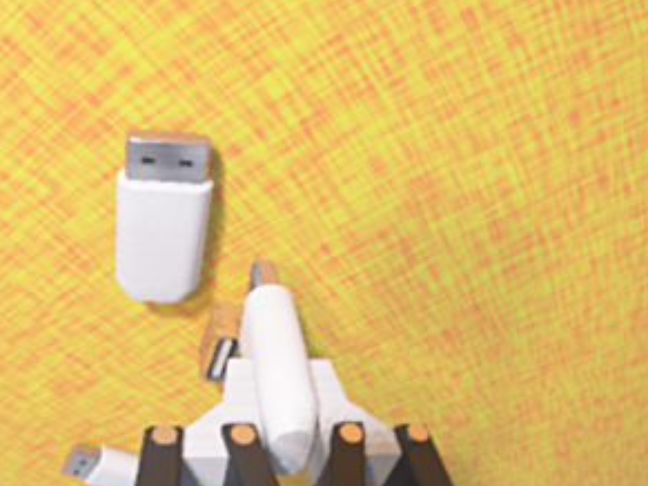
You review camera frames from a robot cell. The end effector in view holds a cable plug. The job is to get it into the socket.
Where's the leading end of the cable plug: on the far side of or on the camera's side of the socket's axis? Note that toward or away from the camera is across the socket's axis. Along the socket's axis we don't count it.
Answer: camera's side
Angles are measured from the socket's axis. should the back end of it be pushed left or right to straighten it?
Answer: left
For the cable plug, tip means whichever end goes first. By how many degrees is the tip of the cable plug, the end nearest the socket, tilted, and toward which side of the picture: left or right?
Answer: 1.7° to the left
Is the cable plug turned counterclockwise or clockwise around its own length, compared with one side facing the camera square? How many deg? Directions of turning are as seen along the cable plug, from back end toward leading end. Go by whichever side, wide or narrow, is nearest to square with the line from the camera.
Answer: clockwise, 15.8 degrees
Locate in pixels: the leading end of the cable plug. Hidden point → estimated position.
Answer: (259, 289)
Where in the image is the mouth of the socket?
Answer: (222, 360)
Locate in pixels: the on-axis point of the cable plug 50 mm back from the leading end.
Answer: (287, 448)
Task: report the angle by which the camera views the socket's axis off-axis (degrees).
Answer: 48.6 degrees
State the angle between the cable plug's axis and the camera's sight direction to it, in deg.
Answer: 41.8 degrees
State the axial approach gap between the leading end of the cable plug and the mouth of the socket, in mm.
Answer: 5.9 mm
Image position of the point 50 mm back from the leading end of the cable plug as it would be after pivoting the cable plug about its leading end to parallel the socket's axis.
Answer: (280, 449)
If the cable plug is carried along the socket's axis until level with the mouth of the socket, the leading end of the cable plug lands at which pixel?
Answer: (257, 275)
